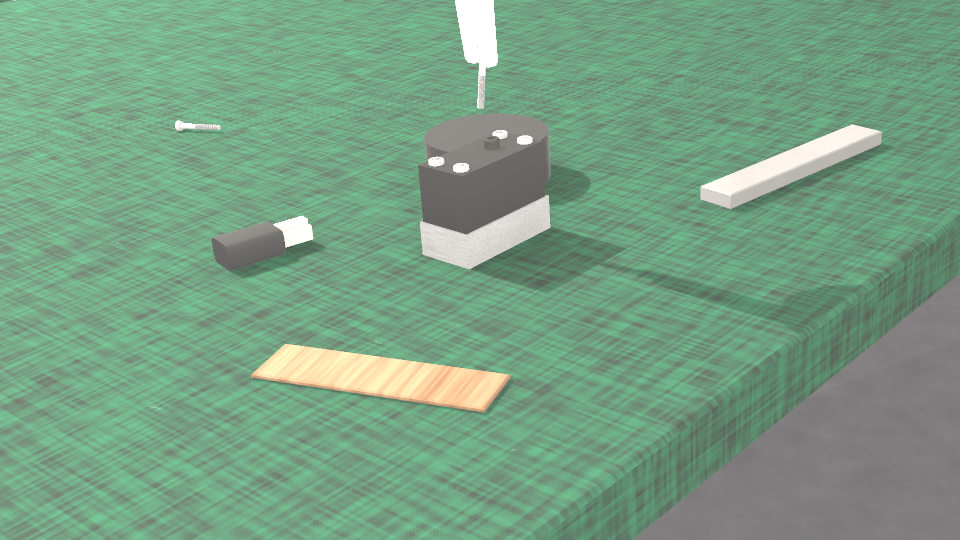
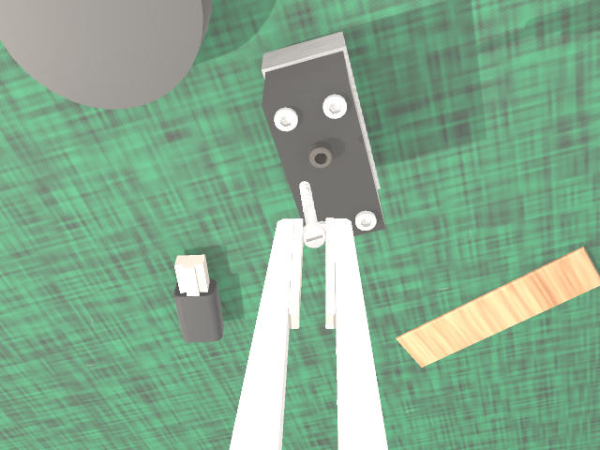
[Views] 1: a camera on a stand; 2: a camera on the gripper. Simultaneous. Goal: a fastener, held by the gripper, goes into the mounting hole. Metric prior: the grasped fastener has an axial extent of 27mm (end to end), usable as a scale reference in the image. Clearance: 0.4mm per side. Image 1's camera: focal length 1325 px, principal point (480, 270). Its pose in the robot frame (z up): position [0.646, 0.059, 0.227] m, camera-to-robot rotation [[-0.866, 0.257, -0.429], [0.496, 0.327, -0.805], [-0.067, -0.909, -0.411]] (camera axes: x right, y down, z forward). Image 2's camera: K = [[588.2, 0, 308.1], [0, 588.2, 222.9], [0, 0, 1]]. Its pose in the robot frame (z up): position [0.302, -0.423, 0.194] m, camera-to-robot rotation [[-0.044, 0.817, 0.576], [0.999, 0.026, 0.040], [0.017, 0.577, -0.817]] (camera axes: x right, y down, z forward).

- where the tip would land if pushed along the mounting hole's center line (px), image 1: (482, 136)

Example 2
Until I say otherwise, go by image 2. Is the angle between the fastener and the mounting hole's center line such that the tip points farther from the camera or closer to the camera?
farther

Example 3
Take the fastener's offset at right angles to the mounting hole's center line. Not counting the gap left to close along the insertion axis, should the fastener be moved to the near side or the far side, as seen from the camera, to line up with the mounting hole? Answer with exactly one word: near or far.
near

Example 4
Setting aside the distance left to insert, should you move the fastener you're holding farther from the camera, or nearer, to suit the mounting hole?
Nearer
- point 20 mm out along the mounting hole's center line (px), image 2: (323, 196)
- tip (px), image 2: (304, 185)
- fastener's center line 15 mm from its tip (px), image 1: (482, 73)
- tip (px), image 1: (480, 107)
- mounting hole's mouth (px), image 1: (491, 138)
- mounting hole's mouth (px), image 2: (321, 158)
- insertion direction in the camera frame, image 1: [0.07, 0.91, 0.41]
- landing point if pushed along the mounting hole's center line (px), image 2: (304, 162)
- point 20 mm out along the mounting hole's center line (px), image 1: (488, 93)

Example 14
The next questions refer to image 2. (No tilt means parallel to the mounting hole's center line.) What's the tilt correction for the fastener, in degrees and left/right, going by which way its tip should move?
4° right

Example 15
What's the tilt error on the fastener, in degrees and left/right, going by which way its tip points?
4° left
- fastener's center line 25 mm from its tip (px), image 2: (313, 234)

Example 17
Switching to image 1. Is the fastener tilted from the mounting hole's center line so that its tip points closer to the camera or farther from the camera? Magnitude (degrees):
farther, 1°
